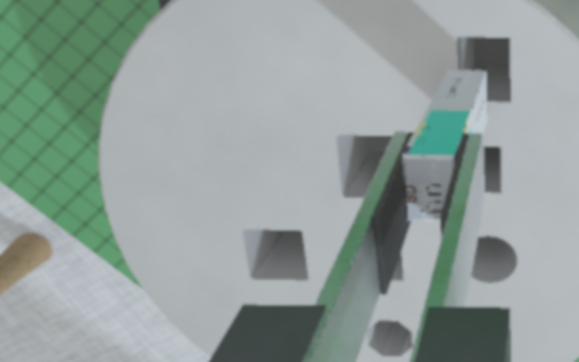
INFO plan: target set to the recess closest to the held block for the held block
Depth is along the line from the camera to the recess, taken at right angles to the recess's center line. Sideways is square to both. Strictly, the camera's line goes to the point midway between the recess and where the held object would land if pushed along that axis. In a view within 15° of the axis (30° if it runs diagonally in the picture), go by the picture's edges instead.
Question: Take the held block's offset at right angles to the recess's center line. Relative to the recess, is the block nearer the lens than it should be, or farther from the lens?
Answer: Farther

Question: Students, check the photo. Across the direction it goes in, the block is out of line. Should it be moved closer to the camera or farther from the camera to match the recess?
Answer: Closer

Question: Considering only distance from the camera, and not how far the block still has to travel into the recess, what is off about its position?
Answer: It is too far from the camera

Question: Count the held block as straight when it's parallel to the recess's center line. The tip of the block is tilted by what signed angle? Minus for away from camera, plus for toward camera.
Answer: -2°

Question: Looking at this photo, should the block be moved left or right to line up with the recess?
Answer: It should be moved right.

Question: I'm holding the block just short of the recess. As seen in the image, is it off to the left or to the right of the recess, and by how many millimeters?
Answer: To the left, 2 mm

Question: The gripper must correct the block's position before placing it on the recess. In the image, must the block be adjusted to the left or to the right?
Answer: To the right
